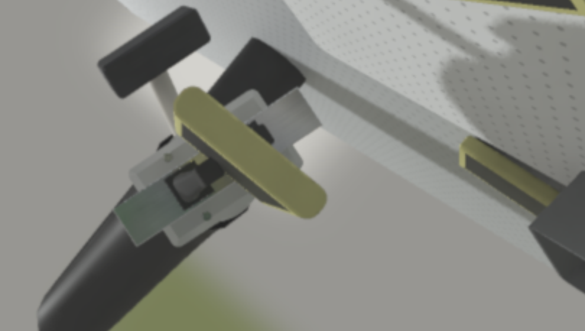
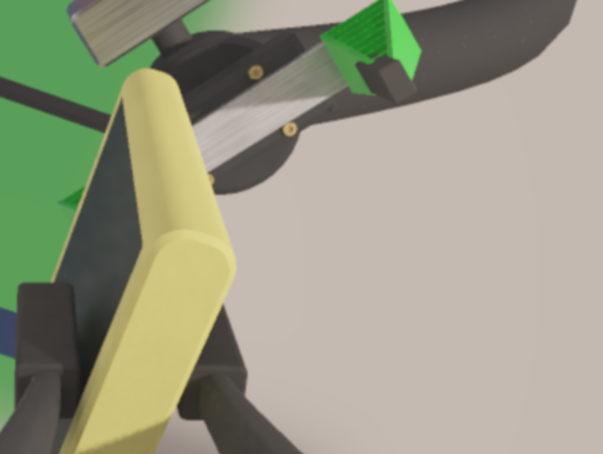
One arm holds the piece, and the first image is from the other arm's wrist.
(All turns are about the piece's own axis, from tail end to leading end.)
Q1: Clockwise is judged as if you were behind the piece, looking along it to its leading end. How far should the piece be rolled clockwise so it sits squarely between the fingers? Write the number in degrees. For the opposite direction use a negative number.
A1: -17

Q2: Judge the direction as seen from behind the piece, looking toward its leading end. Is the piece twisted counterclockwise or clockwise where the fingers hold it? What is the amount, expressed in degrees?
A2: 17° clockwise
